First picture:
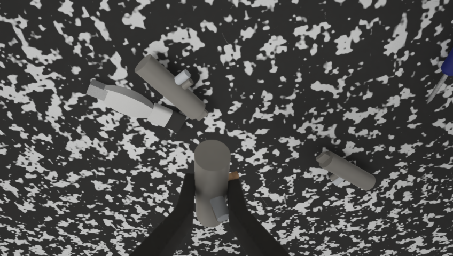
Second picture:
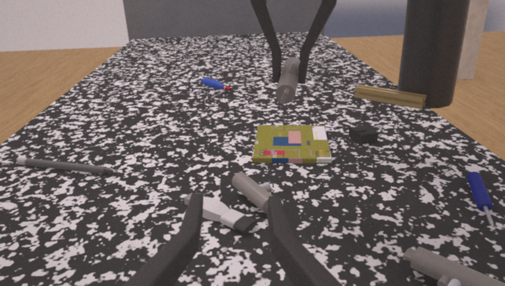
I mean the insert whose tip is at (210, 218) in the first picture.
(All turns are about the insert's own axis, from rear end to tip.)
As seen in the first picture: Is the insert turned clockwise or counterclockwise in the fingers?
Counterclockwise
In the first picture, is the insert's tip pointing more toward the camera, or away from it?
Away
